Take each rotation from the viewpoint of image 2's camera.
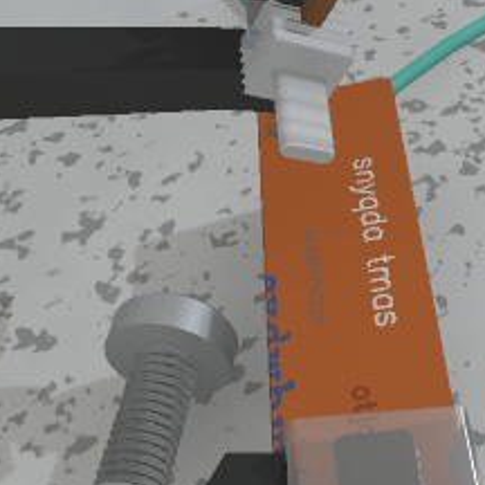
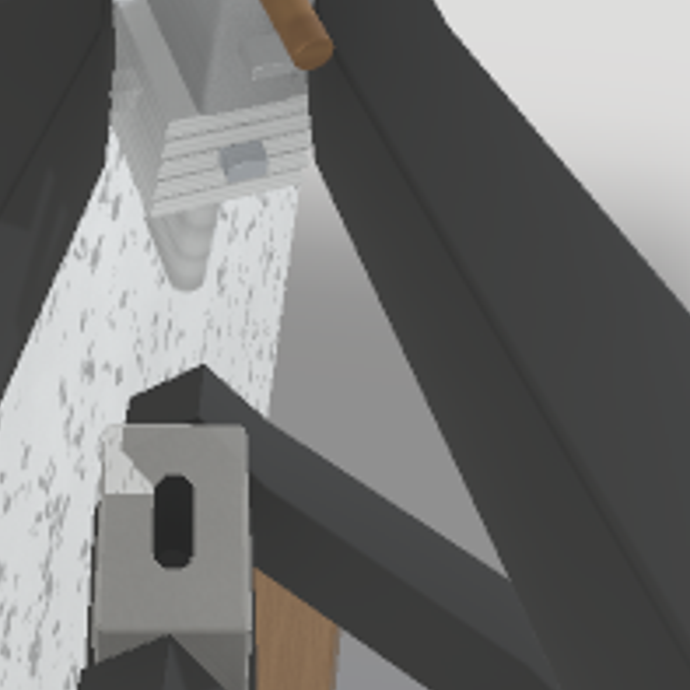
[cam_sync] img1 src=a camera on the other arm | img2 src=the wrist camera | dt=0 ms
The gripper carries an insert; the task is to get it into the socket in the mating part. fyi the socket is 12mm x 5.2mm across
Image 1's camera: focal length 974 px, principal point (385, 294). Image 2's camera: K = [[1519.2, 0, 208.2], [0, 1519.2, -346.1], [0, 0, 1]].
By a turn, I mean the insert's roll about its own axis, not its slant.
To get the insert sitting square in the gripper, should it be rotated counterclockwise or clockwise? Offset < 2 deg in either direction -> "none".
clockwise

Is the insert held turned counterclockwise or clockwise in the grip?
counterclockwise
